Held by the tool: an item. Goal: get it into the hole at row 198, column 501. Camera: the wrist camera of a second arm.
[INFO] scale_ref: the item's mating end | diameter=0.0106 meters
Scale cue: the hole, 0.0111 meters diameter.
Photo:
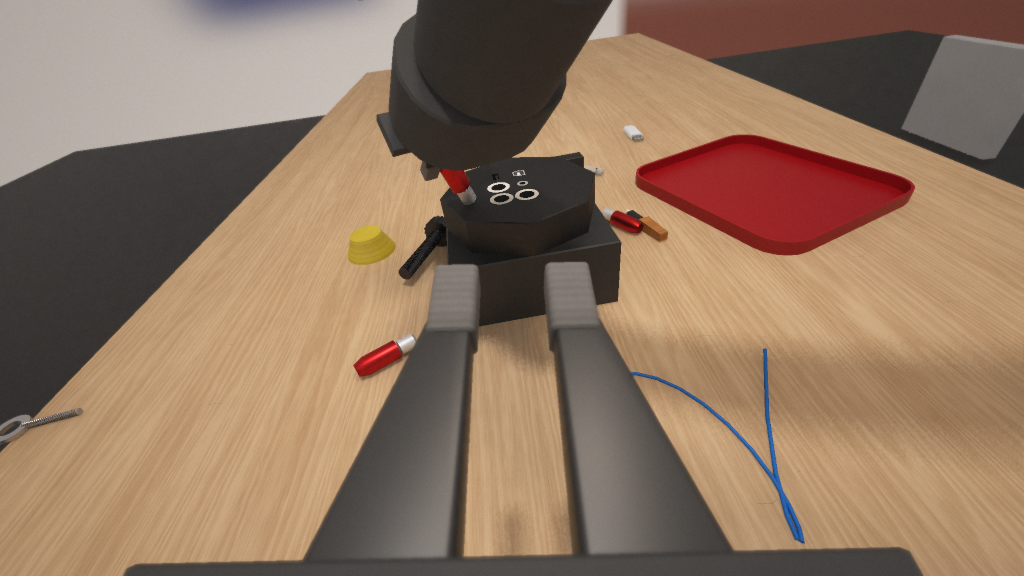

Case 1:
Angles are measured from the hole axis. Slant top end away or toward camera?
away
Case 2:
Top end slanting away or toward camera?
toward
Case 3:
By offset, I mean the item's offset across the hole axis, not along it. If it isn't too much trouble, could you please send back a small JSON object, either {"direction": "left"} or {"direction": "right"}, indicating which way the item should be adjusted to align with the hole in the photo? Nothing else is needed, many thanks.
{"direction": "right"}
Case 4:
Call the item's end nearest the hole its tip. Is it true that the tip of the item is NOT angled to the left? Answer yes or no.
yes
